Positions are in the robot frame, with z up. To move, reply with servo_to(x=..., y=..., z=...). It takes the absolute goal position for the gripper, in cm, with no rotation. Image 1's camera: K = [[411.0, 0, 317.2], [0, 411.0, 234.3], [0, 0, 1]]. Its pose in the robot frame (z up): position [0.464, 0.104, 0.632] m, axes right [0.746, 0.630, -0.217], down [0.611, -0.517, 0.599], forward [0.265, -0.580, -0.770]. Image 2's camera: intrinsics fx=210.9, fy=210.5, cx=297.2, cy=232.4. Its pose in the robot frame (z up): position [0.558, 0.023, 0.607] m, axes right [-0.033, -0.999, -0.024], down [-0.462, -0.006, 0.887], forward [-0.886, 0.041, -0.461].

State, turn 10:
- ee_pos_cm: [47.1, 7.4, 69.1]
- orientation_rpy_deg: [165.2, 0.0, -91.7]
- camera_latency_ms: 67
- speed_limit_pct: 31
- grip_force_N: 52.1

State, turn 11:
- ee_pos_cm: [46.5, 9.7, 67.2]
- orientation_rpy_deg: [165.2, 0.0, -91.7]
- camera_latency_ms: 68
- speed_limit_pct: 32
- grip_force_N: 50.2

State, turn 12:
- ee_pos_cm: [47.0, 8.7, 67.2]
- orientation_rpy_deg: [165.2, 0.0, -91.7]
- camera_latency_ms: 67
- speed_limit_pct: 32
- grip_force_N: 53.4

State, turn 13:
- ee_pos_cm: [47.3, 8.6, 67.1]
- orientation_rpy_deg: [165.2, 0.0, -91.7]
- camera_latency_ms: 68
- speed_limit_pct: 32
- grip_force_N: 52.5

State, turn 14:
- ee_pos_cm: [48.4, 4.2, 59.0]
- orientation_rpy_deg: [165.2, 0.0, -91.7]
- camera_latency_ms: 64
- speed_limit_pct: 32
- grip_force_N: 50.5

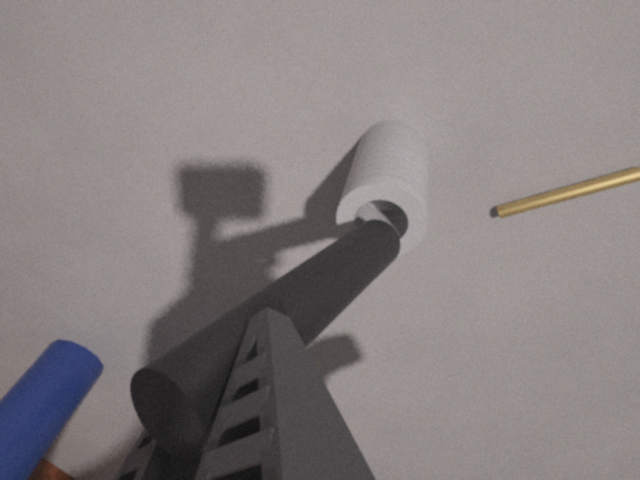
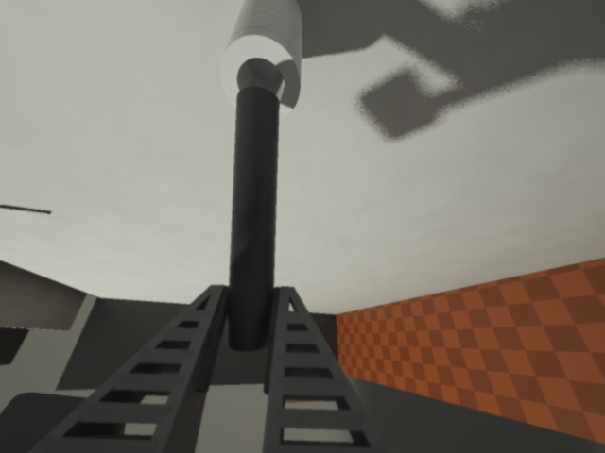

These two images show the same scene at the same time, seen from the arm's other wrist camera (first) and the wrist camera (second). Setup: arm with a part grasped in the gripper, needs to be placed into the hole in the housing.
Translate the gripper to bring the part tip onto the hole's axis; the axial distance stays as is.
servo_to(x=48.4, y=4.2, z=59.0)
